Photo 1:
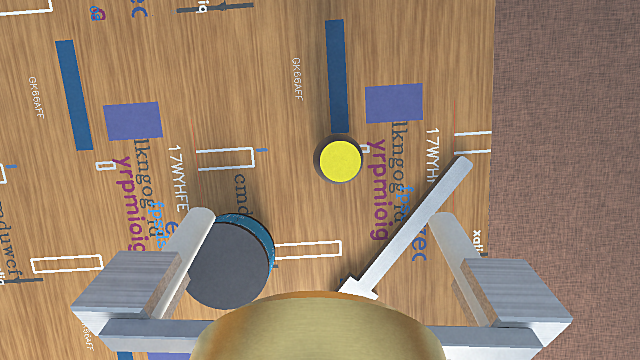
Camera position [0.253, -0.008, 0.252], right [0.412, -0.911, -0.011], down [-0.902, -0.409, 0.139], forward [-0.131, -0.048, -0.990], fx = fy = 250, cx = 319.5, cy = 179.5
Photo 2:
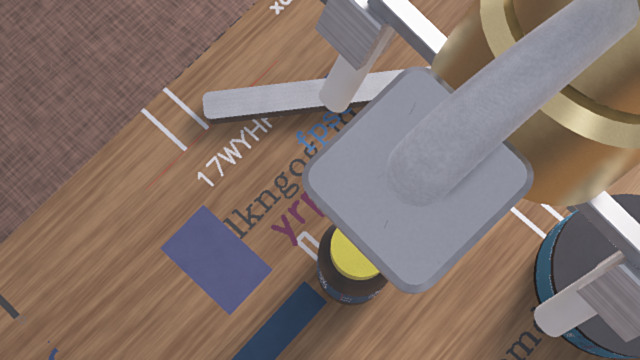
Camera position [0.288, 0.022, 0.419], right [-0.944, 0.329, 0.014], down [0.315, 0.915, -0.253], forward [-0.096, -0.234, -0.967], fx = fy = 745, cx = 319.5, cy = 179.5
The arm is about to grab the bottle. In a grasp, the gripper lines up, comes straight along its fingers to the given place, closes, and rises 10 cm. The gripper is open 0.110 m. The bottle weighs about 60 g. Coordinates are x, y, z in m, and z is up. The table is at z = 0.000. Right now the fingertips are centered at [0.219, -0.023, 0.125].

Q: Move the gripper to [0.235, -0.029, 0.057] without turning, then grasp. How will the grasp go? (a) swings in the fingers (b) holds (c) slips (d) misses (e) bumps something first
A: c

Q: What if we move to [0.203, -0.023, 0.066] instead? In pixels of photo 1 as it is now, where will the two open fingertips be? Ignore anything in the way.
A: [241, 211] and [385, 214]

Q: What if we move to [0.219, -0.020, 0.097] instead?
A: [230, 199] and [404, 203]

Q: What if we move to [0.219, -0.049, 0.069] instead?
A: [280, 207] and [427, 210]

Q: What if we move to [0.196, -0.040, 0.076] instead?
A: [255, 232] and [406, 235]

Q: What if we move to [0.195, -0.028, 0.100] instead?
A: [226, 239] and [399, 243]

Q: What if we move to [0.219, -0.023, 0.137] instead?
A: [205, 220] and [437, 225]

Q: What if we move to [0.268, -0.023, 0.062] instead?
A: [275, 133] and [422, 135]

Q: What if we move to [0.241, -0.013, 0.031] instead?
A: [259, 158] and [384, 160]
